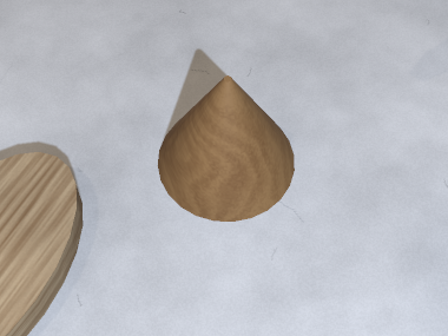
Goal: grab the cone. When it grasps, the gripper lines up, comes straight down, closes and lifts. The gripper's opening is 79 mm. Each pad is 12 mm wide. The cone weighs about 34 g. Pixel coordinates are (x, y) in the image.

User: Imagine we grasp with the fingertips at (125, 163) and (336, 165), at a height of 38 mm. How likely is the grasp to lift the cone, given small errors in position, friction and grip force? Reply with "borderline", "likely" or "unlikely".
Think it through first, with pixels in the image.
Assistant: Way in: clear.
Between the pads: nothing. They close 8 mm to the side of it.
Answer: unlikely
